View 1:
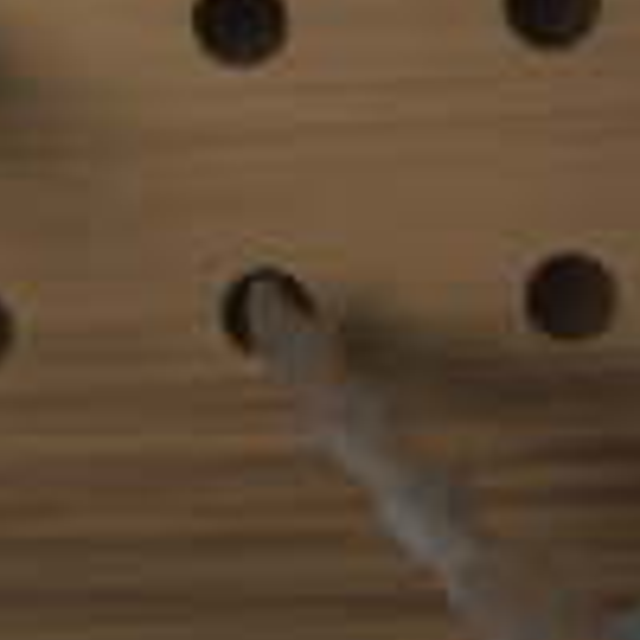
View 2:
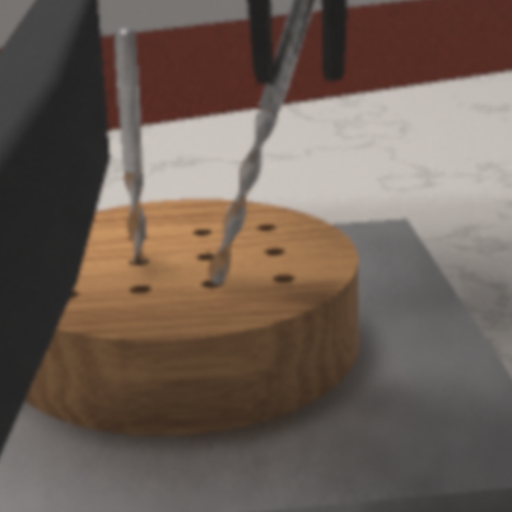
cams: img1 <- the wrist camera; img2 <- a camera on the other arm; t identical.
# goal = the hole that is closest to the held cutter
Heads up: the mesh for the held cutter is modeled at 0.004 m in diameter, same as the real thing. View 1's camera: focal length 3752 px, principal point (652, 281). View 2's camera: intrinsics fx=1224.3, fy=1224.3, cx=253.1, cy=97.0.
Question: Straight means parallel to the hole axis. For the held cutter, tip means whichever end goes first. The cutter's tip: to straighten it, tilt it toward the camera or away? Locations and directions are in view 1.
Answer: Toward, by 8°.
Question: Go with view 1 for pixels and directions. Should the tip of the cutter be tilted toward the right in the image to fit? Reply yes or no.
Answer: yes
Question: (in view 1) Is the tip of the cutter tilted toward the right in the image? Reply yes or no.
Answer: no
